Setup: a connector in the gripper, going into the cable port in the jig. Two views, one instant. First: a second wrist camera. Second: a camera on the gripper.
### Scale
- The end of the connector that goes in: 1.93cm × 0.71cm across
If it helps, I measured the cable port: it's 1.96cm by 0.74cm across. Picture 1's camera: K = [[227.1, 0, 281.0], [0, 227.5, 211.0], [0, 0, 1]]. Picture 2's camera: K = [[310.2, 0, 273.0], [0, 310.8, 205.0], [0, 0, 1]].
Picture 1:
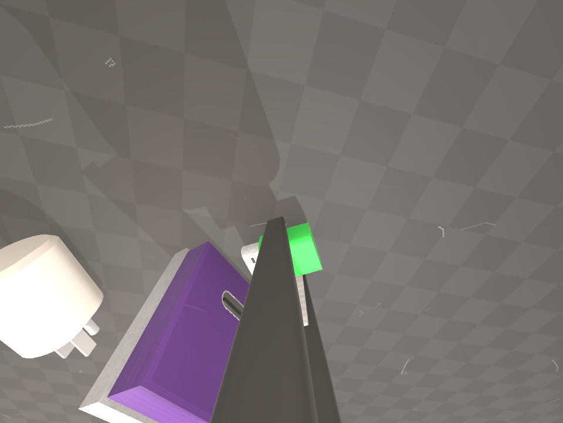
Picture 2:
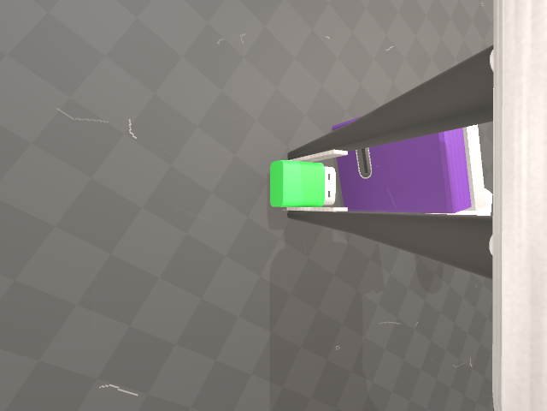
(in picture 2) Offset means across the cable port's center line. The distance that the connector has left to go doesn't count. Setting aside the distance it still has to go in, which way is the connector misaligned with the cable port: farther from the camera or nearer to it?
Farther

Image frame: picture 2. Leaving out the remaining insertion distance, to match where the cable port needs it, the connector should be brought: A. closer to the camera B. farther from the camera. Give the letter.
A

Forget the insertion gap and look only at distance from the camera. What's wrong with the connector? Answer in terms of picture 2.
Too far from the camera.

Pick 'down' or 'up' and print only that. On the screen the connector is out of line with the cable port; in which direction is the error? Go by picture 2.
down

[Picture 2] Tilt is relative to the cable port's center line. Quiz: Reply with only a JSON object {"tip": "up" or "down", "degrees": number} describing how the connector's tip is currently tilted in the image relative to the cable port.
{"tip": "down", "degrees": 11.6}

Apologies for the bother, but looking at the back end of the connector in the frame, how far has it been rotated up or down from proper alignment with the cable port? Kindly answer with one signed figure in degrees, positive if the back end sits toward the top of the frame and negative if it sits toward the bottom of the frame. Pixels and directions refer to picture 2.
+11.6°

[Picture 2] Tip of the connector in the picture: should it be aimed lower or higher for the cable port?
higher
